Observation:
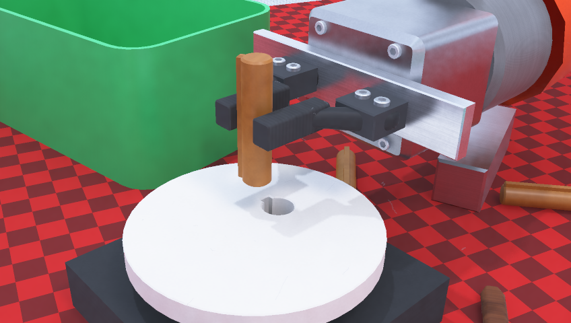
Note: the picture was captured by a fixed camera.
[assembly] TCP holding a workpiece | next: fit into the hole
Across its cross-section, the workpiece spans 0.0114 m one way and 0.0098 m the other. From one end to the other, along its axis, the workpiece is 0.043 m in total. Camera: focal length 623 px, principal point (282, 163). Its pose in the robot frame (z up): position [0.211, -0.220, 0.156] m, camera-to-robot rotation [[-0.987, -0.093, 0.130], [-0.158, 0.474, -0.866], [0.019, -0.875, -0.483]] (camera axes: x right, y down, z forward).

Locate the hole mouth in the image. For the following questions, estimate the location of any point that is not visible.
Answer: (278, 205)
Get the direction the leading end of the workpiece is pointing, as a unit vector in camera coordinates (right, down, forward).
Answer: [-0.02, 0.88, 0.48]
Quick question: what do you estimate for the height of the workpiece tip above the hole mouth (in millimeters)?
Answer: 11.9 mm
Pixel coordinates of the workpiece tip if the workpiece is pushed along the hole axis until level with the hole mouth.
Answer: (257, 210)
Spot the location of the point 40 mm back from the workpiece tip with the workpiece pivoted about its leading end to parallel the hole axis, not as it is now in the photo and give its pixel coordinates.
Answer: (256, 66)
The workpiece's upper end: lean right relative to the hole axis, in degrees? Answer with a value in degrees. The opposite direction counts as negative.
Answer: 0
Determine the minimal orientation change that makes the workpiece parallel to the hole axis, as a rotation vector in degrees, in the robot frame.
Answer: [0, 0, 0]
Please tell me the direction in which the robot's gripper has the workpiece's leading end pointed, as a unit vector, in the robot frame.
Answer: [0.00, 0.00, -1.00]
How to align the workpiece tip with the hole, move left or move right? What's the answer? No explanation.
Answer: right
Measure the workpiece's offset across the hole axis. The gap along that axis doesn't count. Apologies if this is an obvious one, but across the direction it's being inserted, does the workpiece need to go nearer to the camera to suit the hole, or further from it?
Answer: further
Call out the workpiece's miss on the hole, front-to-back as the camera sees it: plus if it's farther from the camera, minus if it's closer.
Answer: -3.3 mm
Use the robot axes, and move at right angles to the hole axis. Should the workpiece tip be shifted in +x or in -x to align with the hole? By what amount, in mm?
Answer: -x, 6.6 mm
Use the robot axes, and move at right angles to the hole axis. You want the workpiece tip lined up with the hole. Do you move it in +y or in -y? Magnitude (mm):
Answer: -y, 4.5 mm
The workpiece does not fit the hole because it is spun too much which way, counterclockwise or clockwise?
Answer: counterclockwise
